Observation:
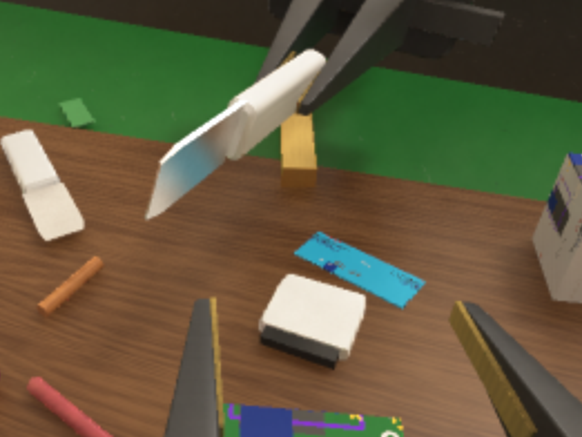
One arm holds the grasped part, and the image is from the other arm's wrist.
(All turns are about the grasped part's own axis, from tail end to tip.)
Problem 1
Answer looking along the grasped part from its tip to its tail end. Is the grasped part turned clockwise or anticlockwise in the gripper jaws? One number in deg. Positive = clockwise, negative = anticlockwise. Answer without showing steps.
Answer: 9

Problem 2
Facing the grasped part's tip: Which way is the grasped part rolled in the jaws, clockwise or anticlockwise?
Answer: clockwise

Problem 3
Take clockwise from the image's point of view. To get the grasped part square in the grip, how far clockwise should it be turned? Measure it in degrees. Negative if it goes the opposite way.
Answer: -9

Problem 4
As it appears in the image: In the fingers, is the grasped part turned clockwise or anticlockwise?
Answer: clockwise
